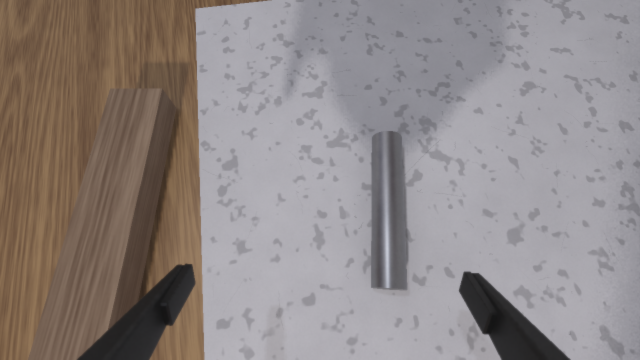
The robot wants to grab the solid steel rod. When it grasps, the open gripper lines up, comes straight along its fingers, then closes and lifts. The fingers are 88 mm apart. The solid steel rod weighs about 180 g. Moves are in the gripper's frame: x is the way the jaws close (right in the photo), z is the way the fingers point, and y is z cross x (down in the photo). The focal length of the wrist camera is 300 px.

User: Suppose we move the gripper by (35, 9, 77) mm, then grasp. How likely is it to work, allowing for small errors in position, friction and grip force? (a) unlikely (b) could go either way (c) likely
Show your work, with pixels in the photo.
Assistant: Open fingertips: (310, 197) and (462, 201)
Their height above the table: 9 mm
Way in: clear.
The fingers overlap it by 17 mm from their tips.
Width at the pads: 18 mm
Once gripped, the pads press on it head-on.
Weight: about 180 g
Center of mass: (387, 206)
The pads can hold that.
Answer: c

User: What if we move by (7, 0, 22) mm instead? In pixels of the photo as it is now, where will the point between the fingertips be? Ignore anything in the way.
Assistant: (344, 239)

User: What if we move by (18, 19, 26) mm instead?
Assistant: (366, 272)

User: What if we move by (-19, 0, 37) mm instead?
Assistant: (282, 218)

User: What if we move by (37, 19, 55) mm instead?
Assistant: (394, 234)

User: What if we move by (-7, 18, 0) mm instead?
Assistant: (305, 315)

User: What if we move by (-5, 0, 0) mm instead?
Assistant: (311, 276)

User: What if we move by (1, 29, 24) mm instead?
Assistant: (326, 291)
